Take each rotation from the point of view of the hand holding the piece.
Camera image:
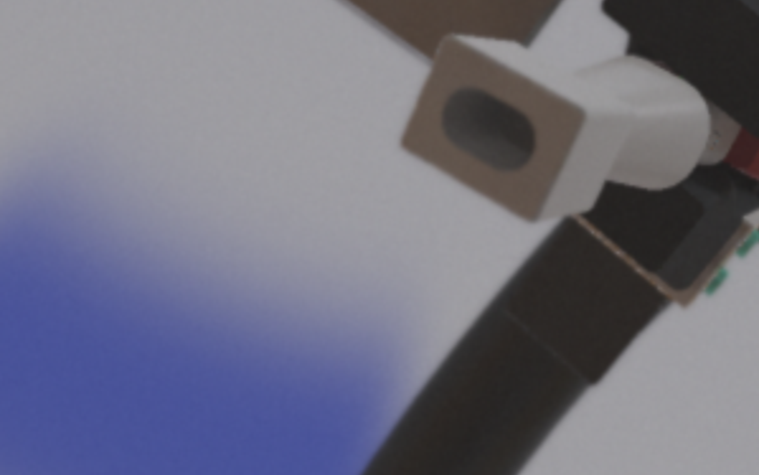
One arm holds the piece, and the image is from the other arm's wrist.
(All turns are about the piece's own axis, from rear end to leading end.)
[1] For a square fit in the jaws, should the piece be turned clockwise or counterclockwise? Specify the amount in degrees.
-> counterclockwise, 11°

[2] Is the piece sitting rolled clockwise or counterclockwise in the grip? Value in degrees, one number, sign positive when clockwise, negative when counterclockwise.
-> 11
